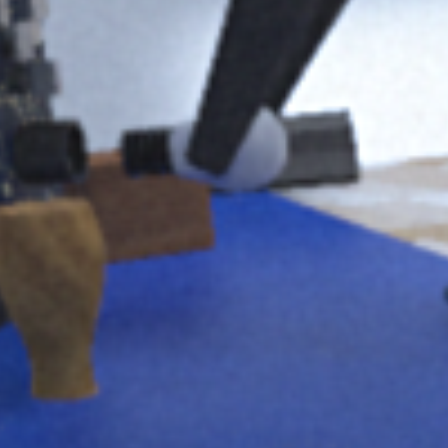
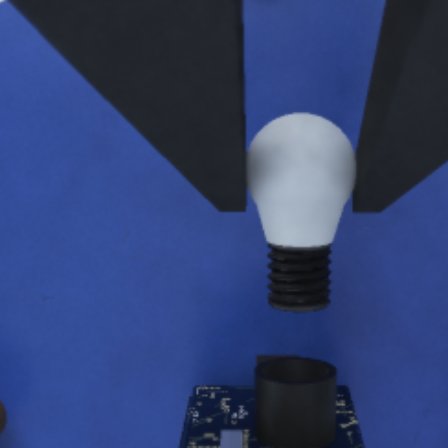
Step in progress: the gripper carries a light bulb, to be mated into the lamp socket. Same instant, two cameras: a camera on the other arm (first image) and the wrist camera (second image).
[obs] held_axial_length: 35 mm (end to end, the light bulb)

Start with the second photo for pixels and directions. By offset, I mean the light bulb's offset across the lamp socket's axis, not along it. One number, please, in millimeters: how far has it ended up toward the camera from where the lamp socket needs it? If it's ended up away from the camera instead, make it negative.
-1.6 mm

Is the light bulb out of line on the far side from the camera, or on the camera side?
On the far side from the camera, 1.6 mm.
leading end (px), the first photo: [127, 153]
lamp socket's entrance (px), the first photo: [76, 150]
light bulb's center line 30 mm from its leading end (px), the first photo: [262, 144]
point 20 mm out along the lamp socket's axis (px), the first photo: [160, 144]
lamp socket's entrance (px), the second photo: [295, 370]
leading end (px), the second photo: [298, 304]
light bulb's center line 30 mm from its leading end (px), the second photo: [301, 140]
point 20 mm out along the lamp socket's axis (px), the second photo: [296, 265]
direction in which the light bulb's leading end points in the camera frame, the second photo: [-0.02, 0.98, 0.22]
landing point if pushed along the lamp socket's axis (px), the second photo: [298, 367]
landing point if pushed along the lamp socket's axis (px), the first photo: [76, 157]

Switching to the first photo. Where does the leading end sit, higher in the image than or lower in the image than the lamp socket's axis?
lower

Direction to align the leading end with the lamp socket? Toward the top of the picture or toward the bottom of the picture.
up
